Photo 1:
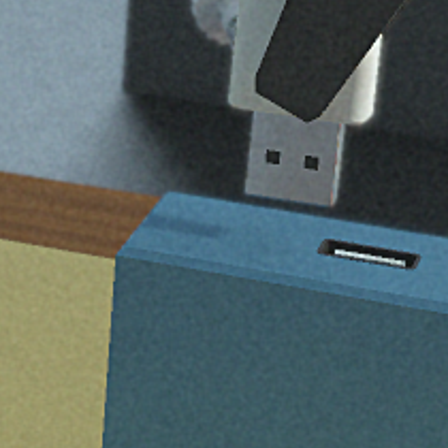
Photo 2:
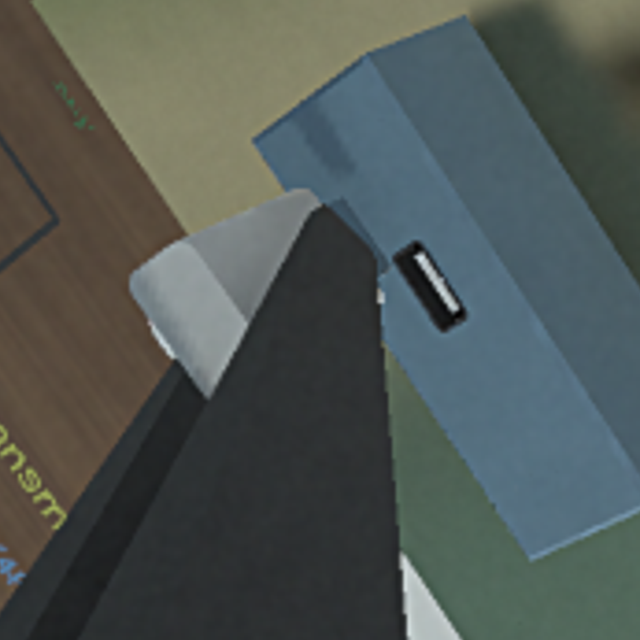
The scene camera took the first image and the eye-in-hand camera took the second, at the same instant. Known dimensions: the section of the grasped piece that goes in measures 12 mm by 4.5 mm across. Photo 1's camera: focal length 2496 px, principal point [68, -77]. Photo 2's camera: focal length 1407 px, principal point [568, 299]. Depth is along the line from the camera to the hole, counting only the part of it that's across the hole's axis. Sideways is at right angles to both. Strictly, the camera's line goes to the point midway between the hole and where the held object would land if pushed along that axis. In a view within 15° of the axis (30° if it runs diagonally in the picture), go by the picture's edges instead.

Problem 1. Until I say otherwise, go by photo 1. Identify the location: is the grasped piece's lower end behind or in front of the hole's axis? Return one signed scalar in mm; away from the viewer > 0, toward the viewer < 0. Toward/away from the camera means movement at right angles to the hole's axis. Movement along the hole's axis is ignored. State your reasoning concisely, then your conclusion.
Photo 1: tip at [290, 198], hole at [369, 254]
Photo 2: tip at [356, 240], hole at [430, 287]
Let g be the gap along the axis, d the offset away from photo 1's camera, and s the offset to the right in photo 1
s ≈ -11.3 mm
In photo 1 it looks 6.3 mm out along the axis: 0.93 g + 0.37 d + 0.01 s = 6.3
In photo 2 it looks 4.3 mm out along the axis: 0.56 g - 0.82 d - 0.08 s = 4.3
Solving: g = 6.7 mm, d = 0.4 mm
Answer: +0.4

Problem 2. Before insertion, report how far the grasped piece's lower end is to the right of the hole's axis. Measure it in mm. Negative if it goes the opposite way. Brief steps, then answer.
Tip at [290, 198], hole at [369, 254]
Gap along the axis ≈ 6.7 mm
Pushed straight in, it lands at [286, 244]
Its miss has a component of 83.5 px to the left
Scale that way ≈ 7.4 px/mm
Offset = 83.5 / 7.4 = 11.3 mm
Answer: -11.3

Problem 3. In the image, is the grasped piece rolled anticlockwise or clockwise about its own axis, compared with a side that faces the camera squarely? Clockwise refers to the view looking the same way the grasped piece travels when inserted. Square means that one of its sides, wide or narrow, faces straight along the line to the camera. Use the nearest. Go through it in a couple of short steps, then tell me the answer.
Across its tip, its midline runs from [246, 191] to [333, 205]
Square to the camera, that would run from [246, 193] to [334, 203]
So it's rolled about 8° clockwise
Answer: clockwise

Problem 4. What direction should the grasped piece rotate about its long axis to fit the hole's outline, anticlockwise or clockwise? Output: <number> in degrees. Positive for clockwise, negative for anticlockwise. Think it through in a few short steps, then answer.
Across its tip, its midline runs from [246, 191] to [333, 205]
Matched to the hole, that would run from [247, 191] to [333, 205]
So it's rolled about 2° anticlockwise
Answer: +2

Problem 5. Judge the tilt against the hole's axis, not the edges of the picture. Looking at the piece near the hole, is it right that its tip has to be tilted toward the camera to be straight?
No

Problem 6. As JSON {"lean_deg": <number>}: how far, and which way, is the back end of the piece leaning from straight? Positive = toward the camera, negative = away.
{"lean_deg": -9}

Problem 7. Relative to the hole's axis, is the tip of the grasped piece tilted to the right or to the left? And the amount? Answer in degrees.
left, 1°
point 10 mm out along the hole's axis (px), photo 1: [375, 185]
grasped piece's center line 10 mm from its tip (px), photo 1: [298, 126]
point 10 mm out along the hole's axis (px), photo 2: [397, 311]
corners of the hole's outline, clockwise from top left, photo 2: [394, 258], [418, 242], [466, 316], [441, 330]
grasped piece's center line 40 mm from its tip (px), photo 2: [218, 319]
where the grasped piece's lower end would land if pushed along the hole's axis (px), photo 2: [380, 226]

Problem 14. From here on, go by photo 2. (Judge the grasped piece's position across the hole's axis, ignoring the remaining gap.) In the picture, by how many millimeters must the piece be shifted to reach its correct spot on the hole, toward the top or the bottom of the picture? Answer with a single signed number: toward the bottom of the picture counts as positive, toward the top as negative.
+11.2 mm

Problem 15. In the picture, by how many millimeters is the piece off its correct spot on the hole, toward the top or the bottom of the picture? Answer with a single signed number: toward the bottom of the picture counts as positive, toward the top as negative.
-11.2 mm
